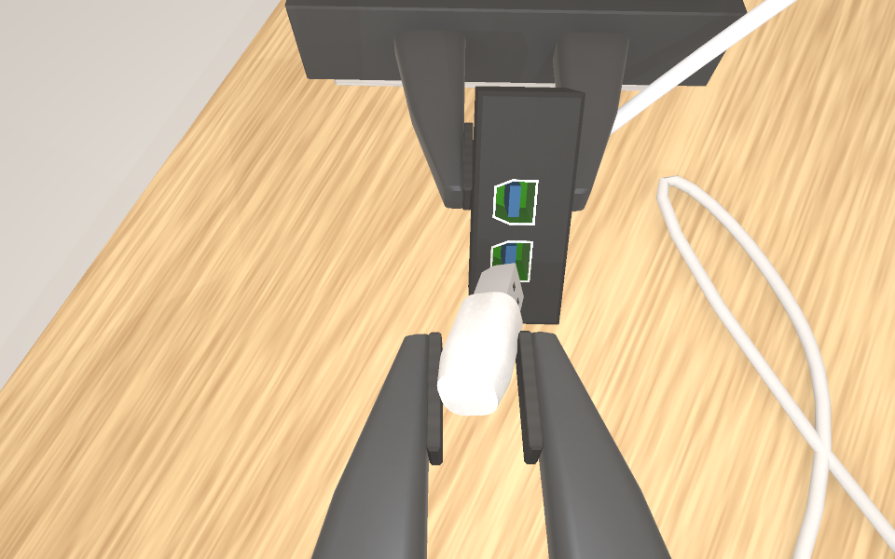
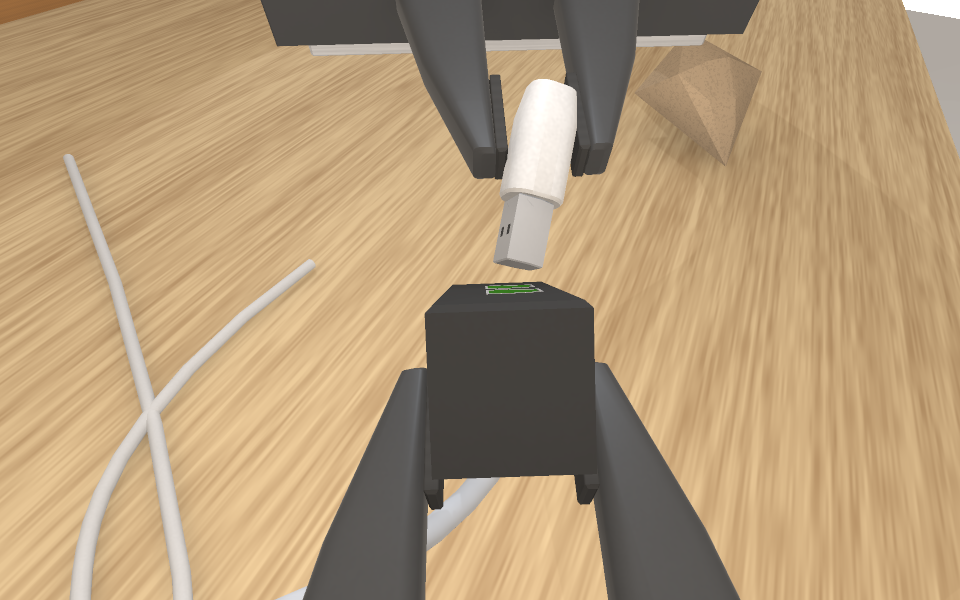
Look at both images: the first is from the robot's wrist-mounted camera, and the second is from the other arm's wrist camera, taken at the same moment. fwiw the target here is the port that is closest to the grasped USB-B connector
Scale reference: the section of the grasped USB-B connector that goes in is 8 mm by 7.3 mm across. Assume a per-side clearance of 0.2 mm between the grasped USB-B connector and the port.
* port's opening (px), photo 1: (510, 261)
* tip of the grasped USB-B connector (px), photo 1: (502, 281)
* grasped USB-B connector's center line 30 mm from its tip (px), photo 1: (471, 380)
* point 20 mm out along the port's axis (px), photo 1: (521, 303)
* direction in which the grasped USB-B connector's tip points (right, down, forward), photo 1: [0.25, -0.51, 0.82]
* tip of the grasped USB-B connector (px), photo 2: (518, 265)
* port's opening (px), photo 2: (509, 286)
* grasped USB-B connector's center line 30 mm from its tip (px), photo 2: (547, 108)
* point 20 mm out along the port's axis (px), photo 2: (505, 172)
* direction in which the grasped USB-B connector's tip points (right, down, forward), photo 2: [-0.19, 0.98, -0.08]
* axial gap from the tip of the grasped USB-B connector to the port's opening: 3.6 mm
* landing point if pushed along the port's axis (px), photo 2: (518, 285)
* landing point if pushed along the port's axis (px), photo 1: (501, 274)

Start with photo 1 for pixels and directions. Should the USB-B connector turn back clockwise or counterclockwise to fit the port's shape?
clockwise

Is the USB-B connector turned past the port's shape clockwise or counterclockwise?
counterclockwise

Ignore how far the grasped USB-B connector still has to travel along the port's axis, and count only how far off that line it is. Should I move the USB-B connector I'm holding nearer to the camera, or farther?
I should move it nearer.

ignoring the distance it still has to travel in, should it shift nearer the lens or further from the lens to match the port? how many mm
nearer the lens, 2.4 mm

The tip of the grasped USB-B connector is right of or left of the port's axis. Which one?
left

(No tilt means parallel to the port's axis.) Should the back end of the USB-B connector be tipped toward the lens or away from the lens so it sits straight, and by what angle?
Toward the lens, 5°

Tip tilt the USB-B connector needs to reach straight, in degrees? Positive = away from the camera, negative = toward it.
+5°
